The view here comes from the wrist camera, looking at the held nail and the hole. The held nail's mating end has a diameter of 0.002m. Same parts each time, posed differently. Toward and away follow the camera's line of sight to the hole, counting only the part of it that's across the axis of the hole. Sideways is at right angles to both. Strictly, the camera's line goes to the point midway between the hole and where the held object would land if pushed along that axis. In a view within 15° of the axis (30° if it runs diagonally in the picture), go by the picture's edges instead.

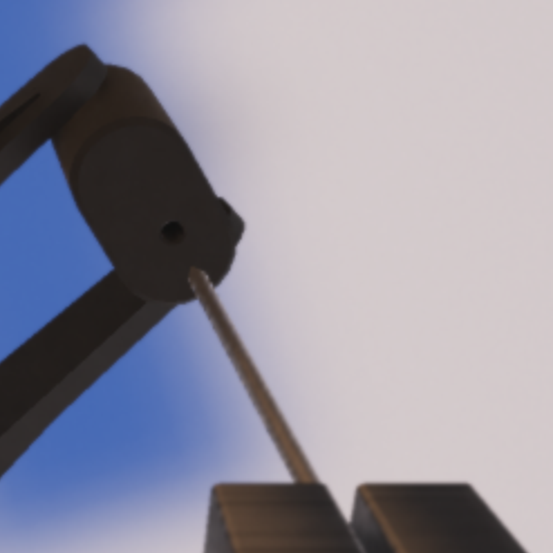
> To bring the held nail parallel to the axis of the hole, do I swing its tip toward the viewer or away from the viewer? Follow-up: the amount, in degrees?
0°
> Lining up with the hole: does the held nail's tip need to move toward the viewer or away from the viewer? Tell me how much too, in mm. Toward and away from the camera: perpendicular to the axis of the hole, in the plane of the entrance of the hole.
0.0 mm
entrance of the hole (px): [172, 232]

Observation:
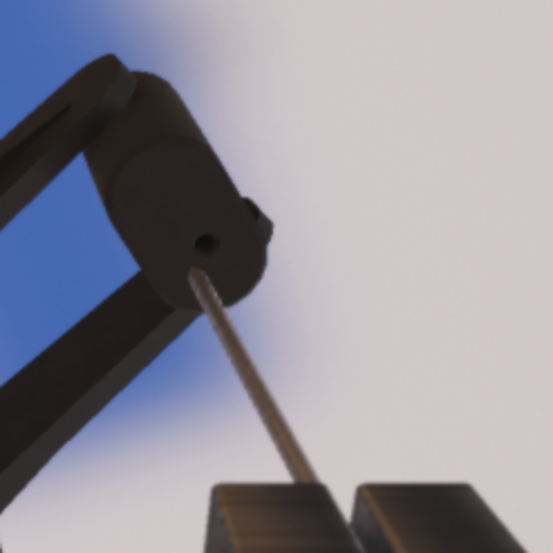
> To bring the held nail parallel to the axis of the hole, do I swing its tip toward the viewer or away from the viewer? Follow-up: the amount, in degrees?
toward, 3°
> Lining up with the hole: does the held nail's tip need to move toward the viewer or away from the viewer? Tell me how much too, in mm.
away, 4.9 mm
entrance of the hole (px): [205, 244]
